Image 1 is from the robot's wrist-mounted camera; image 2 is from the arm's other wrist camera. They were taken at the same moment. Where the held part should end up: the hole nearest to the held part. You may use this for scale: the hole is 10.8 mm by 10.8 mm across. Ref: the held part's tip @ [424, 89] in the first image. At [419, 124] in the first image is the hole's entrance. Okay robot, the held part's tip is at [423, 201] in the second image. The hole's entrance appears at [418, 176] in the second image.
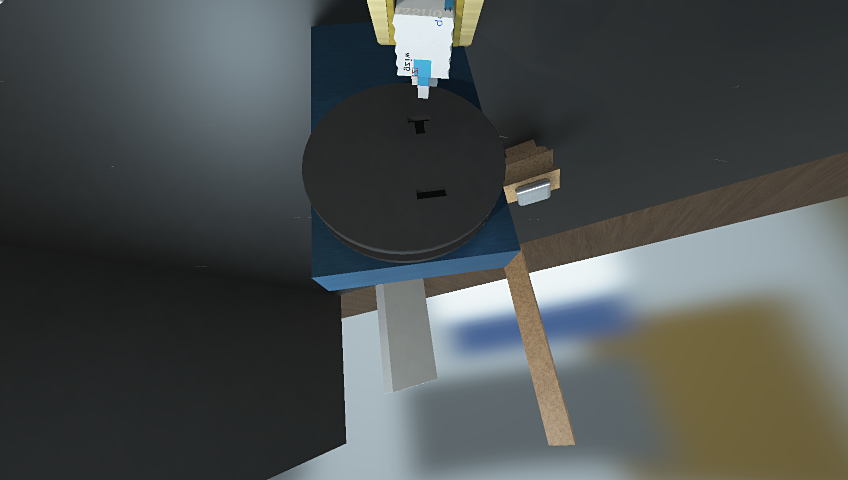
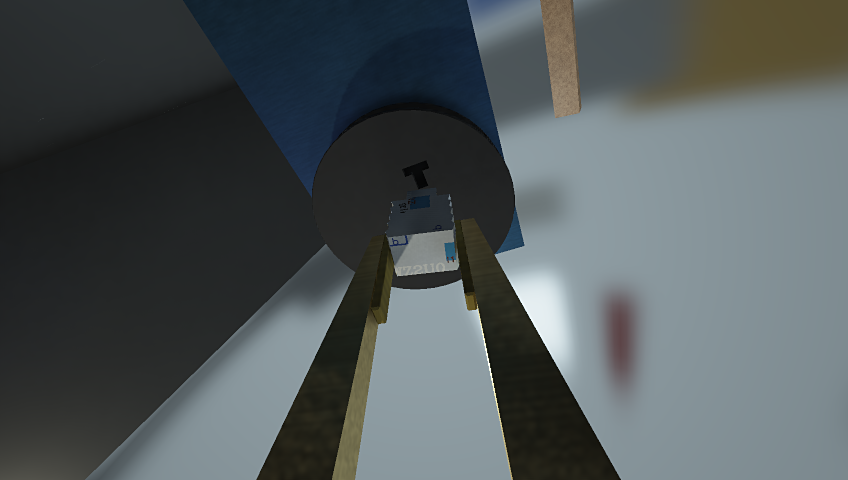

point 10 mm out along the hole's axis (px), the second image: [418, 186]
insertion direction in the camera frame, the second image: [0.00, -0.56, 0.83]
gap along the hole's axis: 21 mm
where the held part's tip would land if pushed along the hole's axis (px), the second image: [423, 178]
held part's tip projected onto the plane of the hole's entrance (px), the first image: [423, 127]

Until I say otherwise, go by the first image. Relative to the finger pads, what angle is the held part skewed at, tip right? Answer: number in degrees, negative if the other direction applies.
0

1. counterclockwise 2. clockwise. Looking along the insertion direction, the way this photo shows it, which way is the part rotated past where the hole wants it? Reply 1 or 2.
2

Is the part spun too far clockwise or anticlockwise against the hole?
clockwise

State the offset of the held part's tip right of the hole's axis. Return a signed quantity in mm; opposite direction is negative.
2

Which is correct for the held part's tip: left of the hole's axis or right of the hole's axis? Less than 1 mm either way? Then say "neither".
right

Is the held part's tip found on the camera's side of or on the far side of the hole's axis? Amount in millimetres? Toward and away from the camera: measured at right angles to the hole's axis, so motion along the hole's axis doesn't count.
camera's side, 2 mm

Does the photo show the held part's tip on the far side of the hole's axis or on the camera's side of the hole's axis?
camera's side

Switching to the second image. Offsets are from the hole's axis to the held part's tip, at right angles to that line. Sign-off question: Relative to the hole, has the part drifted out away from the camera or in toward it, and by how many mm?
Out away from the camera, 1 mm
